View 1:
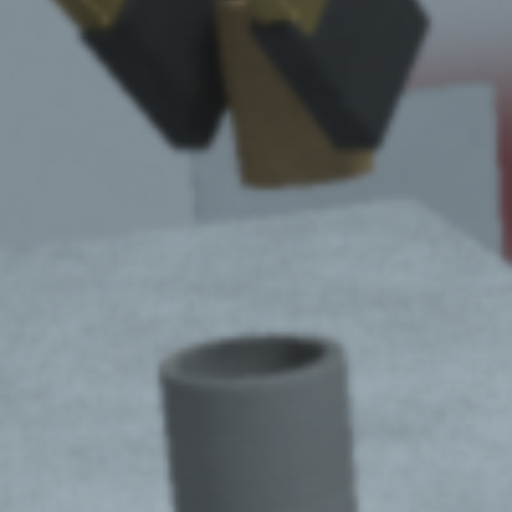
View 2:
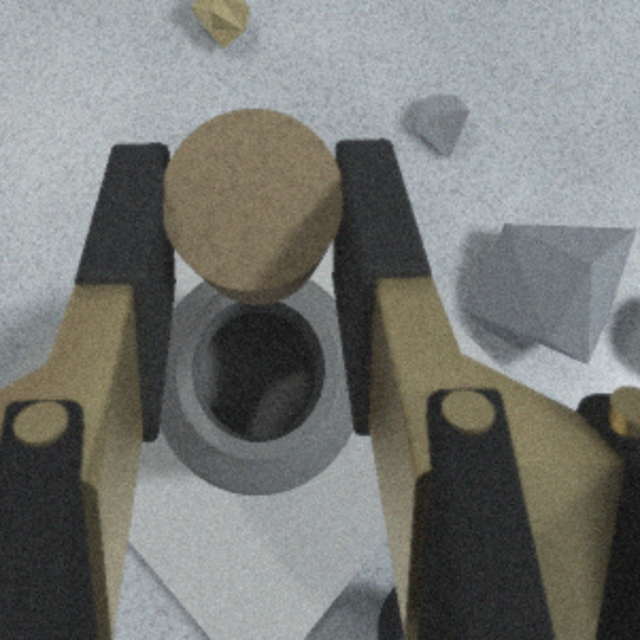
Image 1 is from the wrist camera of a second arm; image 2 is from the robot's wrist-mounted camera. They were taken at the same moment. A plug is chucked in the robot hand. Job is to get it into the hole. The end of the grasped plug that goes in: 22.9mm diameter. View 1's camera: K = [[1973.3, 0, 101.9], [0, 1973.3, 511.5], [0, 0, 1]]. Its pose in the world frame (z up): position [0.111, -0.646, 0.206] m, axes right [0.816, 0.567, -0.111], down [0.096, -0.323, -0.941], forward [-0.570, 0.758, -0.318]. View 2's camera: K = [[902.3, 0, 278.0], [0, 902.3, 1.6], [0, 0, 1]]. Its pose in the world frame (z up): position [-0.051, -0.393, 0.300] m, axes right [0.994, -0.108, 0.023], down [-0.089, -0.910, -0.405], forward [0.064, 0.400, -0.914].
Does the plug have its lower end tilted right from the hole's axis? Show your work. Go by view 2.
Lower end at (257, 235)
20 mm back along its center line: (254, 209)
If it were straight, that would be at (258, 211)
The difference has a component of 4.2 px left
At about 7.11 px/mm, that's 4.2 / 7.11 = 0.6 mm
Its upper end leans asin(0.6 / 20) = 2° that way, so its lower end points right
Final answer: yes

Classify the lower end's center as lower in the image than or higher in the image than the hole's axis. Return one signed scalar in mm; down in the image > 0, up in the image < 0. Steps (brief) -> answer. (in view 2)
Lower end at (257, 235), hole at (258, 367)
Gap along the axis ≈ 25.0 mm
Pushed straight in, it lands at (257, 258)
Its miss has a component of 109.6 px up in the image
Scale that way ≈ 5.79 px/mm
Offset = 109.6 / 5.79 = 18.9 mm
Final answer: -18.9
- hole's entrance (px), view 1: (251, 357)
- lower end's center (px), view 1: (306, 176)
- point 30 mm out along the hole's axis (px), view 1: (234, 168)
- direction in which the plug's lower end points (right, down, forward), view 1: [0.12, 0.95, 0.29]
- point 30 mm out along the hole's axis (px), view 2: (259, 361)
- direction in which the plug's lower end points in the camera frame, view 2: [0.01, 0.42, 0.91]
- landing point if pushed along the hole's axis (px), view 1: (318, 327)
